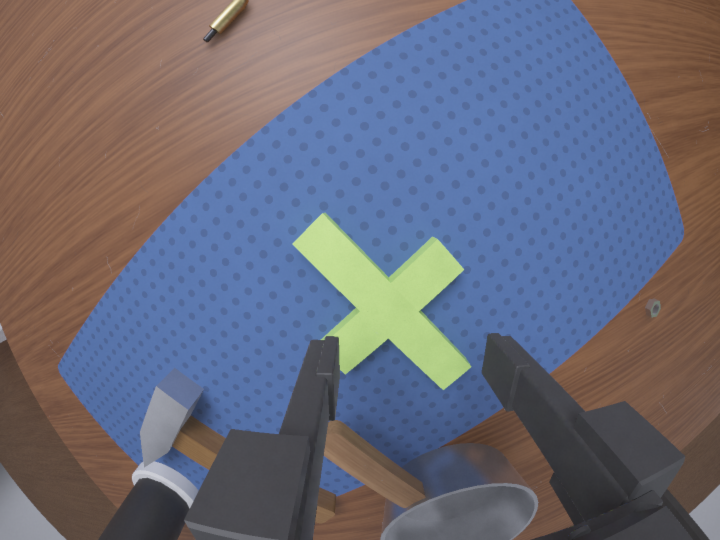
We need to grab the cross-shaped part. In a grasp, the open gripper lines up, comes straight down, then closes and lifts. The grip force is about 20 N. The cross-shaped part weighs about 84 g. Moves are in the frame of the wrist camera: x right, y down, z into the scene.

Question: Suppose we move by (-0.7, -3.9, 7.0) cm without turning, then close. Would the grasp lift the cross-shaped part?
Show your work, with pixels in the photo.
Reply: Open fingertips: (336, 274) and (440, 275)
Their height above the table: -0.4 cm
Way in: a finger hits the cross-shaped part at (333, 284).
Answer: No.
